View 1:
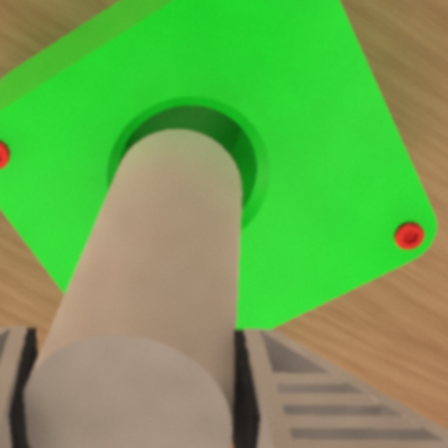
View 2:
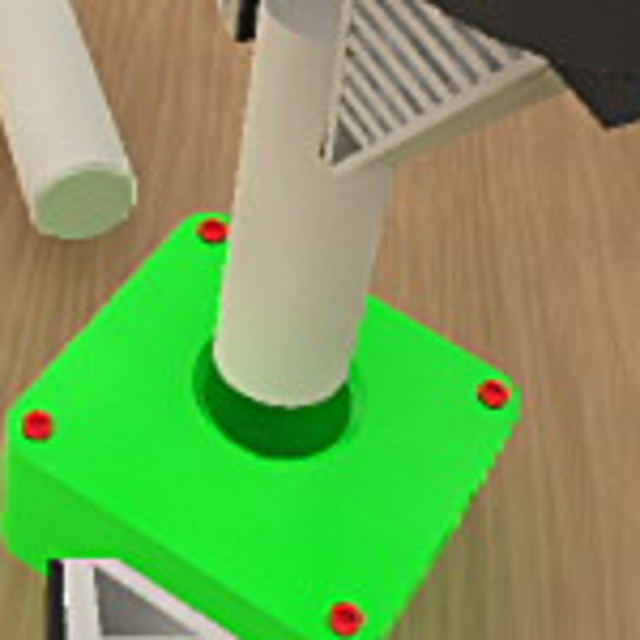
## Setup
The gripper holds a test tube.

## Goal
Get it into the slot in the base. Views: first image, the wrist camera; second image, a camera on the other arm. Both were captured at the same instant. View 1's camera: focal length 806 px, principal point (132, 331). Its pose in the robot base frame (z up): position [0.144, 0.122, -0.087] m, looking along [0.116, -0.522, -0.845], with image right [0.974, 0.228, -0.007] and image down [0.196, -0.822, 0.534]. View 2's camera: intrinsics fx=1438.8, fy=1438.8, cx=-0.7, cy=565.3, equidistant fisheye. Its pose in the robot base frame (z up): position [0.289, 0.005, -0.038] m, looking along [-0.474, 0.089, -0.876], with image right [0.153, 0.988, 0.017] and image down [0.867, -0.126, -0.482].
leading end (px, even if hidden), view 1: (178, 189)
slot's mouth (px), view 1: (188, 178)
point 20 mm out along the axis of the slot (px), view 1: (194, 226)
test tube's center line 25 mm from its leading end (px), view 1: (163, 252)
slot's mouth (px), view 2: (280, 388)
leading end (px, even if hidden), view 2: (280, 360)
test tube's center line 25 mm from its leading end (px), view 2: (303, 240)
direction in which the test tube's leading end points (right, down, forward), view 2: [0.01, 0.58, 0.81]
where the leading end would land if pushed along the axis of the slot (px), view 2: (274, 379)
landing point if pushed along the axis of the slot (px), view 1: (177, 178)

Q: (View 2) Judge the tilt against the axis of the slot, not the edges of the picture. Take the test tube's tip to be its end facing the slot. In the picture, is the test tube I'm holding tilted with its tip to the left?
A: No

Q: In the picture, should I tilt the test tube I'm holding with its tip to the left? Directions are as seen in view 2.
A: Yes

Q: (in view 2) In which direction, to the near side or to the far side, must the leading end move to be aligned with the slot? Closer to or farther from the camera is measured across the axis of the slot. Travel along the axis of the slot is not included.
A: near side

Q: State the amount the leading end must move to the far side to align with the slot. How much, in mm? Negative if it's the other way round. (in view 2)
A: -1

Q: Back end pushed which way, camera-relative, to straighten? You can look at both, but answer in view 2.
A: Toward the camera.

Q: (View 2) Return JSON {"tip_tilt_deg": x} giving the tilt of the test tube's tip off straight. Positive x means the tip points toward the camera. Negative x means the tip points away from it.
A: {"tip_tilt_deg": 6.1}

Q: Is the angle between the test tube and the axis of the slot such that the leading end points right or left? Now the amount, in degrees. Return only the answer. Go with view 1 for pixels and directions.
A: 6.8 degrees right

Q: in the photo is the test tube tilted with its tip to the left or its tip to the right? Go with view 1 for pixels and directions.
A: right
